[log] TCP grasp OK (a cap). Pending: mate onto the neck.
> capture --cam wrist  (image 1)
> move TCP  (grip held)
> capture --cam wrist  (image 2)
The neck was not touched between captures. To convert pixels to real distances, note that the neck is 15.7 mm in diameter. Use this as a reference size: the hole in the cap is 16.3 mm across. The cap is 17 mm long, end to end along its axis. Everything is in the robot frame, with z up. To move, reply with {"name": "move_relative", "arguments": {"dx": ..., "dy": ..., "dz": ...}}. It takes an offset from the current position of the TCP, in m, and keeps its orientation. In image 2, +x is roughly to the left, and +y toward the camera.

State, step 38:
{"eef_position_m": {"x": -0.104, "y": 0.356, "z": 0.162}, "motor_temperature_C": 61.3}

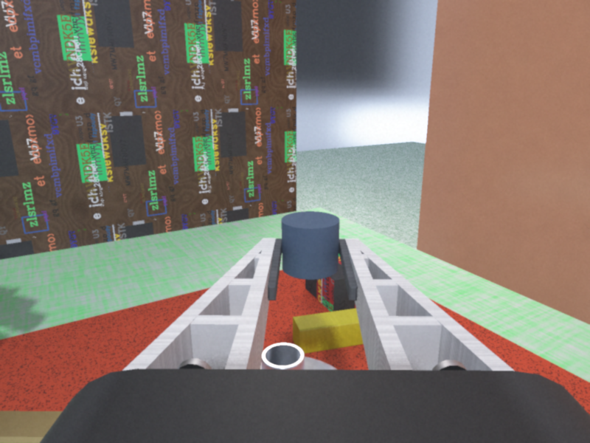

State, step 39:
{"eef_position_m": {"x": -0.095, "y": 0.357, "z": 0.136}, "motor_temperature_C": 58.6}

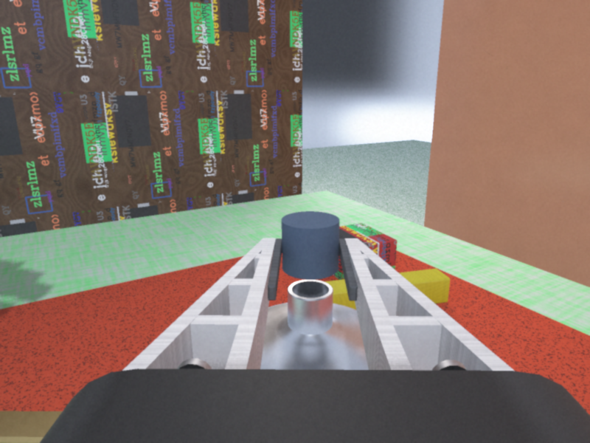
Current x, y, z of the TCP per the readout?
{"x": -0.095, "y": 0.357, "z": 0.136}
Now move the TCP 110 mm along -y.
{"name": "move_relative", "arguments": {"dx": 0.000, "dy": -0.110, "dz": 0.000}}
